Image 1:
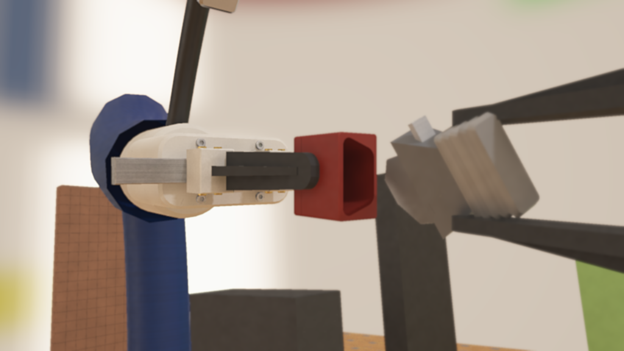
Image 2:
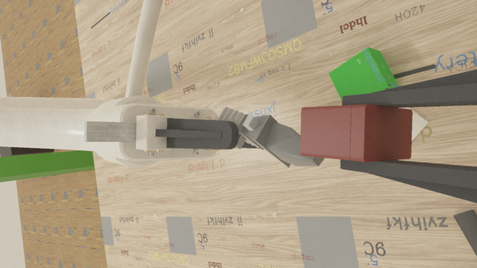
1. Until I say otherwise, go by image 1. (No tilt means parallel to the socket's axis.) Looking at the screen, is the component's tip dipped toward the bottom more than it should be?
Yes

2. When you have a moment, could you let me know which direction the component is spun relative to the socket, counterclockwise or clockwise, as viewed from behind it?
Counterclockwise

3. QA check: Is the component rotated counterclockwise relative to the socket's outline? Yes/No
Yes

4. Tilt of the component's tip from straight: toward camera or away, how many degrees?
Away, 16.3°

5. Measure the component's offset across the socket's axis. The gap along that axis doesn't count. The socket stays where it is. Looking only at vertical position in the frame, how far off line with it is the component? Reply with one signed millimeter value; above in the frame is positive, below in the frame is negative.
-4.0 mm

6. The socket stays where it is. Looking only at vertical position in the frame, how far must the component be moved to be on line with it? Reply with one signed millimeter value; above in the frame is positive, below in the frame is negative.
+4.0 mm

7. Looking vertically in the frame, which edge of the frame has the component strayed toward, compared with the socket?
The bottom edge

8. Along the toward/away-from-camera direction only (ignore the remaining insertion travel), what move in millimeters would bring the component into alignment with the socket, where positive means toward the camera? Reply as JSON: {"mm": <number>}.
{"mm": 11.7}

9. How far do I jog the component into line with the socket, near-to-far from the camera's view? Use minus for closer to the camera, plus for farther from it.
-11.7 mm
